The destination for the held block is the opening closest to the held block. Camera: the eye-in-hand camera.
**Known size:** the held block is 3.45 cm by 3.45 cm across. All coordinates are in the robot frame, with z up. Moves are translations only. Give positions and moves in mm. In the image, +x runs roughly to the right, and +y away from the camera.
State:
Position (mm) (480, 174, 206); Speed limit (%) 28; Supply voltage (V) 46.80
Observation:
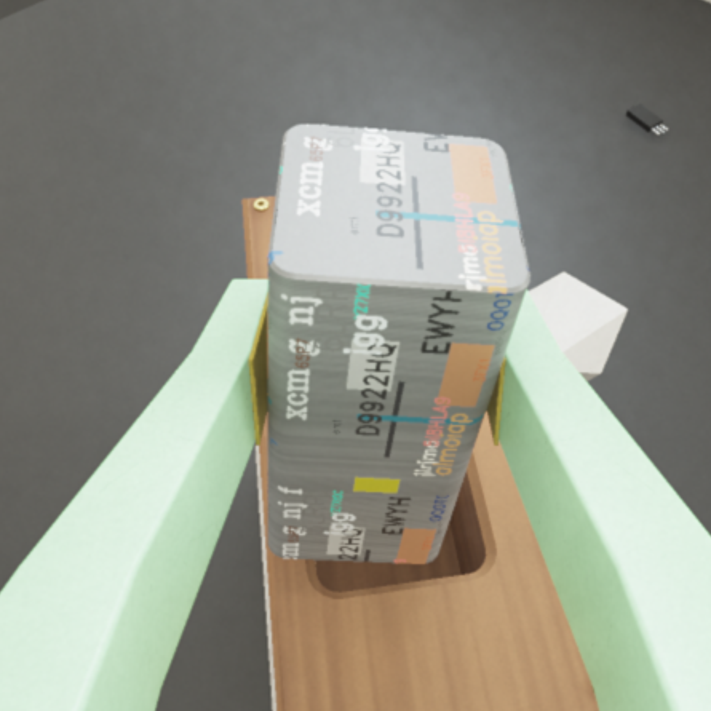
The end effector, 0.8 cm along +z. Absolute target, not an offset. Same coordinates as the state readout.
(480, 174, 214)
